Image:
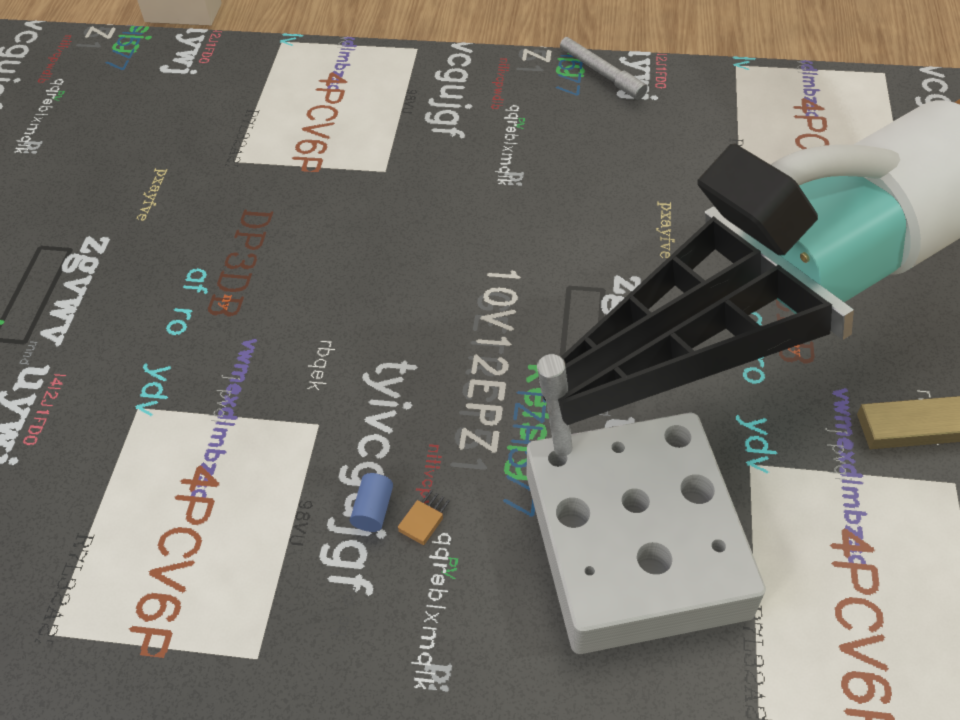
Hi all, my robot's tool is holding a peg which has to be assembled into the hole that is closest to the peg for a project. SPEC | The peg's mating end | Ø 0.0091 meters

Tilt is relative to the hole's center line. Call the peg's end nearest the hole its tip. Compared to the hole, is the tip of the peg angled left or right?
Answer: Right.
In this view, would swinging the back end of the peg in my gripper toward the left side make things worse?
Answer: Yes
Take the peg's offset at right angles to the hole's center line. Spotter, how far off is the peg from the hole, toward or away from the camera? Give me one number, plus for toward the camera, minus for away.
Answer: -5.8 mm
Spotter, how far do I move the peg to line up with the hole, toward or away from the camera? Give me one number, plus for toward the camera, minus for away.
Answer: +5.8 mm
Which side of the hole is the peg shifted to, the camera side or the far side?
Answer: The far side, 5.8 mm.
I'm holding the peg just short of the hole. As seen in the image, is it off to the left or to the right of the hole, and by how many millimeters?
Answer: To the right, 2.4 mm
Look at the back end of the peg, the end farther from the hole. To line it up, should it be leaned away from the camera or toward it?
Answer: Away
